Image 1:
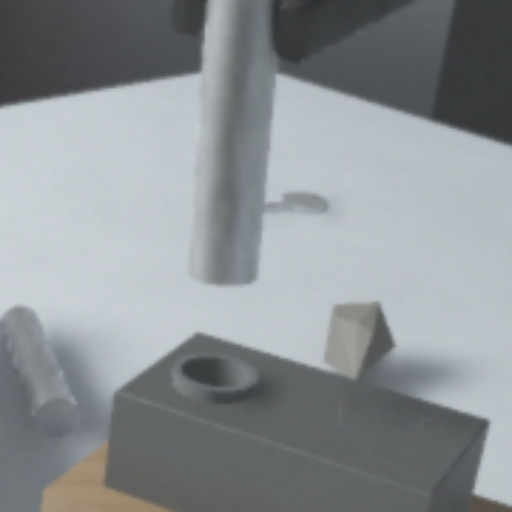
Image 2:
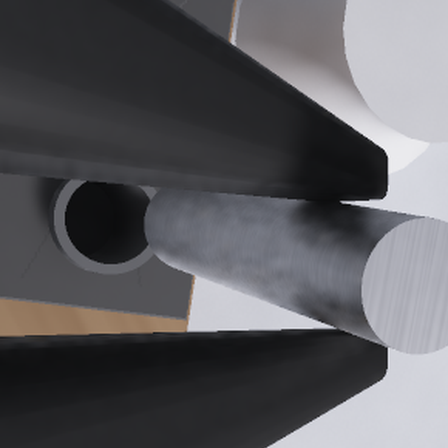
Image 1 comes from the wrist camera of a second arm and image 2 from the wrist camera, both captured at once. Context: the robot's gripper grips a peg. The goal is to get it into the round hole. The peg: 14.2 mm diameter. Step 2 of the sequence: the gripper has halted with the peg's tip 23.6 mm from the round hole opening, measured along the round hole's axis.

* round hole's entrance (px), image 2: (111, 220)

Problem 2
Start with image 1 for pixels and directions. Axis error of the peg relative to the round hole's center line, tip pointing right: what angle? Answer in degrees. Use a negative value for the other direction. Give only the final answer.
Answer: 3

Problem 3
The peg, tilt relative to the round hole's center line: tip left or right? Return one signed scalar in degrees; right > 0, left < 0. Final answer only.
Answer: 3

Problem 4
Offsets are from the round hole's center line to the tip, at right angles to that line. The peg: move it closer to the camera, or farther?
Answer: Farther

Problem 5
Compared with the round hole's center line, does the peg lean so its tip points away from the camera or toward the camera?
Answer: toward

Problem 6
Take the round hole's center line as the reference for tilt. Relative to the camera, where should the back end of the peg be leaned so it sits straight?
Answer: Toward the camera
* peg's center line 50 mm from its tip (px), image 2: (333, 262)
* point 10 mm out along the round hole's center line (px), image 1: (221, 328)
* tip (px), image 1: (222, 275)
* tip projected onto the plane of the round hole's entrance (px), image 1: (208, 379)
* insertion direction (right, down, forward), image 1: [-0.08, 0.88, 0.47]
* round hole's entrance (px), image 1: (215, 371)
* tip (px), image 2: (191, 224)
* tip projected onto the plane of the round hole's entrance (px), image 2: (137, 221)
